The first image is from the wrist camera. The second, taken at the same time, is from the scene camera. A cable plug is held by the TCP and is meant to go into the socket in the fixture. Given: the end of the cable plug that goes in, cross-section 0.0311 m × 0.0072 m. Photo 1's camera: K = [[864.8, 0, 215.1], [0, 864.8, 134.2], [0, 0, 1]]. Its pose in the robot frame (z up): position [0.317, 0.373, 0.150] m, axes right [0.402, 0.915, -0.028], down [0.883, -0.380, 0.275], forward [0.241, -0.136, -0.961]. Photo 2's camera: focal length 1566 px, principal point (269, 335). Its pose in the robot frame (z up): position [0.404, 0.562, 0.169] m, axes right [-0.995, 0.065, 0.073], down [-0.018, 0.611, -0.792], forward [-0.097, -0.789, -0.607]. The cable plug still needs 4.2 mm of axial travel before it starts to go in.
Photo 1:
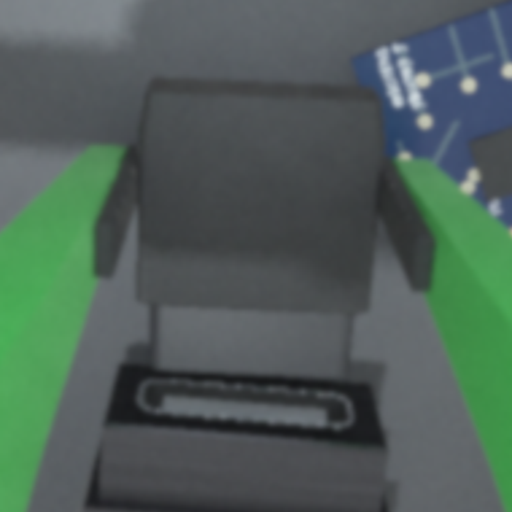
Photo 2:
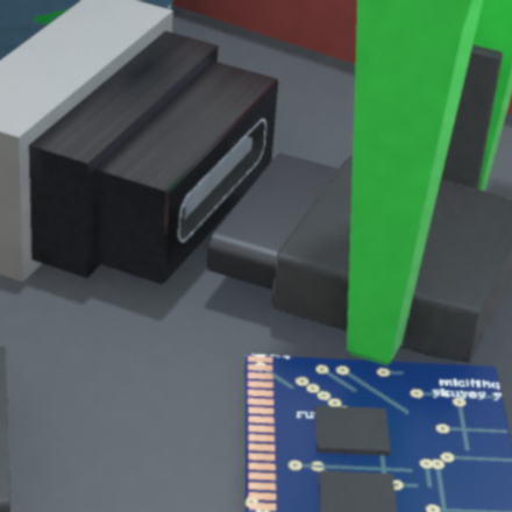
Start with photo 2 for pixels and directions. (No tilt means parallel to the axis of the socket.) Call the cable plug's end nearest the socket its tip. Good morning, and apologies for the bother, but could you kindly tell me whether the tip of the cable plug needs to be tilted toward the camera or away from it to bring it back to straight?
Away
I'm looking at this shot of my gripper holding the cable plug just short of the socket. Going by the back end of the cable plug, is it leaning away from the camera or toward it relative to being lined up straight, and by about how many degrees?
Away from the camera, 2°
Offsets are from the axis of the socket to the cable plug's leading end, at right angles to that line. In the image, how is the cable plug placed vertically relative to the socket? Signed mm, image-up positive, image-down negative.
-4 mm
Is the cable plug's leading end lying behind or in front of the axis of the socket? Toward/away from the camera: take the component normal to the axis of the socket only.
behind
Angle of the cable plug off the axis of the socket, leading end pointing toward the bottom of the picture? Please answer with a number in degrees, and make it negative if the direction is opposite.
1
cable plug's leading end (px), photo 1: (248, 362)
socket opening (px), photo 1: (245, 402)
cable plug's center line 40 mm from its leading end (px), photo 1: (261, 116)
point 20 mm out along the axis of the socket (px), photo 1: (257, 283)
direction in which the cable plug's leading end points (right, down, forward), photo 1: [-0.04, 0.96, 0.28]
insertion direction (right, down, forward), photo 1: [-0.08, 0.96, 0.28]
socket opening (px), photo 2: (224, 178)
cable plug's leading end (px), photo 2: (245, 209)
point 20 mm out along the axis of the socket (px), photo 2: (336, 212)
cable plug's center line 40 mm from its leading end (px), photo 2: (477, 275)
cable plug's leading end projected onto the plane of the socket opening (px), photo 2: (222, 202)
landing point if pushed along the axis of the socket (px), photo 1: (246, 386)
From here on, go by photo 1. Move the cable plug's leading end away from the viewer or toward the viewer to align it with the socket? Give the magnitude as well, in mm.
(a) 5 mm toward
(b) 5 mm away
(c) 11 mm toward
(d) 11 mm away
a
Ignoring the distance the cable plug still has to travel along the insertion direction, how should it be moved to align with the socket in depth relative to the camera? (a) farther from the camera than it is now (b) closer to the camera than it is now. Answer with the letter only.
b
